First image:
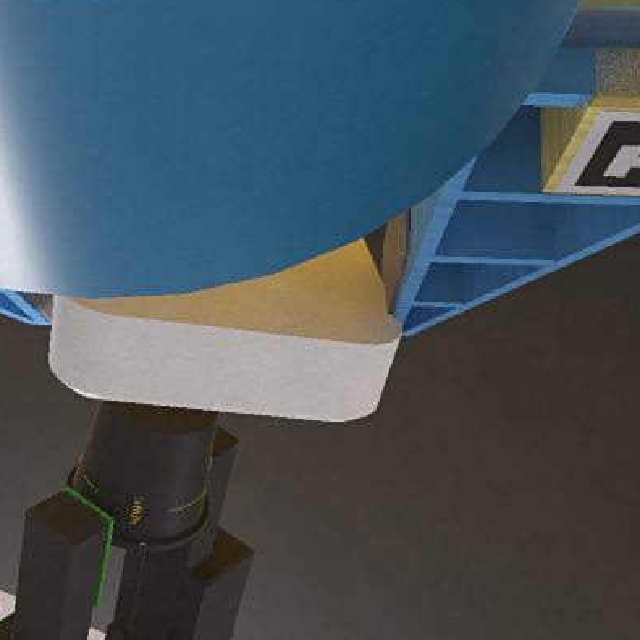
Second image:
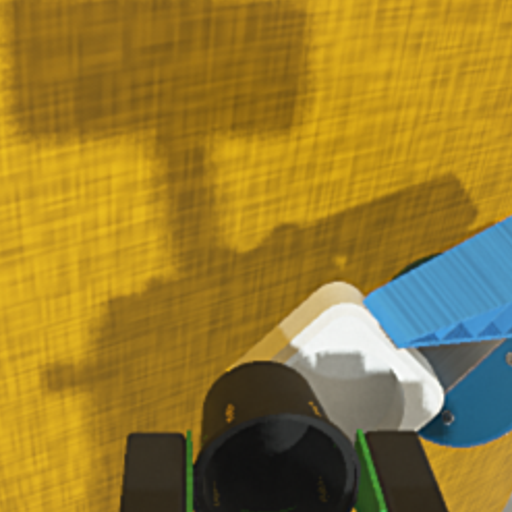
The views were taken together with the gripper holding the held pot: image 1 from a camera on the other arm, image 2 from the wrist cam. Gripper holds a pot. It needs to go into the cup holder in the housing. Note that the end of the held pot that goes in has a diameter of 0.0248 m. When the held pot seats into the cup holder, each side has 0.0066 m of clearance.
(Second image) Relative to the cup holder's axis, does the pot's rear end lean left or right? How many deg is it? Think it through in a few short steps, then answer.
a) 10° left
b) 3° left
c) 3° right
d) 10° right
Leading end at [259, 411]
20 mm back along its center line: [271, 462]
If it were straight, that would be at [266, 464]
The difference has a component of 4.7 px right
At about 5.07 px/mm, that's 4.7 / 5.07 = 0.9 mm
Its rear end leans asin(0.9 / 20) = 3° that way, so its leading end points left
Answer: c
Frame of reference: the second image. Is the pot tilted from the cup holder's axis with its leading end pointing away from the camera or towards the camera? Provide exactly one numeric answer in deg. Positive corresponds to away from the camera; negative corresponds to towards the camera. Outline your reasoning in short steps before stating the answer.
Leading end at [259, 411]
20 mm back along its center line: [271, 462]
If it were straight, that would be at [266, 464]
The difference has a component of 0.7 px towards the camera
At about 4.14 px/mm, that's 0.7 / 4.14 = 0.2 mm
Its rear end leans asin(0.2 / 20) = 1° that way, so its leading end points away from the camera
Answer: 1
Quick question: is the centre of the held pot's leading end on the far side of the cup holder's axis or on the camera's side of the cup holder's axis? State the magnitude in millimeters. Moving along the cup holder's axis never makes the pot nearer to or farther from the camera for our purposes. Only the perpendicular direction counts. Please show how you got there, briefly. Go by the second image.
The second image: leading end at [259, 411], cup holder at [335, 411]
The first image: leading end at [162, 399], cup holder at [201, 337]
Let g be the gap along the axis, d the offset away from the second image's camera, and s the offset to the right in the second image
s ≈ -17.9 mm
In the second image it looks -4.5 mm out along the axis: 0.54 g + 0.84 d + 0.06 s = -4.5
In the first image it looks 14.7 mm out along the axis: 0.86 g + 0.38 d + 0.35 s = 14.7
Solving: g = 36.6 mm, d = -27.6 mm
Answer: 27.6 mm to the camera's side
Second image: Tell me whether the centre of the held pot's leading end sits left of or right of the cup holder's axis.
Left
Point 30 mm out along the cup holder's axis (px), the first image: [173, 474]
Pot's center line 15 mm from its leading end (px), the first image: [148, 454]
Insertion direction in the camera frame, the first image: [0.22, -0.81, -0.54]
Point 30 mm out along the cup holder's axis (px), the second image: [353, 476]
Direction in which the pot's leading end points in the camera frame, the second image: [-0.04, -0.44, 0.90]
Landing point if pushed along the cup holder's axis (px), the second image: [248, 335]
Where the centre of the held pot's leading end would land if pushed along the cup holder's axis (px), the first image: [191, 245]
